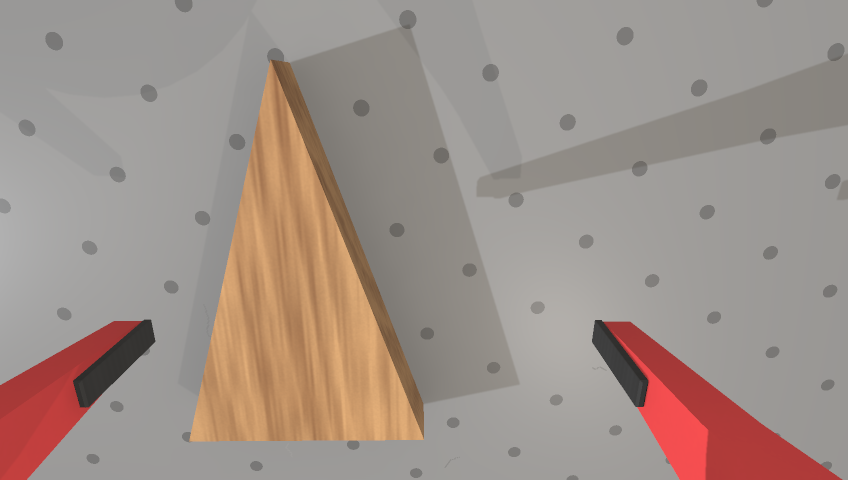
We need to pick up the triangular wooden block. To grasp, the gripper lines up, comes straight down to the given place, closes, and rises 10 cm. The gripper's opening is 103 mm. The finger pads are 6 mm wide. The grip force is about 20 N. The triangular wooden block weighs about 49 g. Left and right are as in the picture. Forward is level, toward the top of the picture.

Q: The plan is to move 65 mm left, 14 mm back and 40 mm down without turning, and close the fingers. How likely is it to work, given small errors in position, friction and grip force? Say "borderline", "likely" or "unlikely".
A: unlikely

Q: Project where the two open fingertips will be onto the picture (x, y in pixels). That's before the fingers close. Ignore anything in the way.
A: [28, 308] and [347, 309]

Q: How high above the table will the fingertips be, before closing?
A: 5 mm

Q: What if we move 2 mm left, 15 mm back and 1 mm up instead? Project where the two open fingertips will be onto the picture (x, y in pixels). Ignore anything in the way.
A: [155, 386] and [579, 385]

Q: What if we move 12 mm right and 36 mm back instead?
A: [226, 453] and [621, 452]

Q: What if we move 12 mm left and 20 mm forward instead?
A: [80, 250] and [547, 252]
